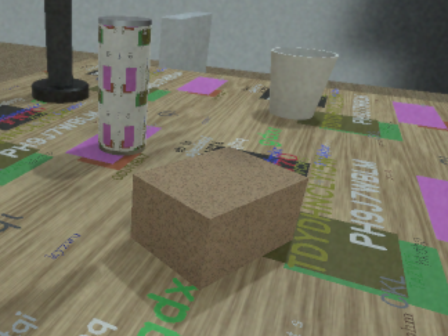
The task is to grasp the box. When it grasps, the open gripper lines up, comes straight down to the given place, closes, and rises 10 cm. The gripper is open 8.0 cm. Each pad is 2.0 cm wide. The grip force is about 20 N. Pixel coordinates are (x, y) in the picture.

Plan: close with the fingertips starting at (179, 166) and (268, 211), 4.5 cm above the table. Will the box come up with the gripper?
Yes.
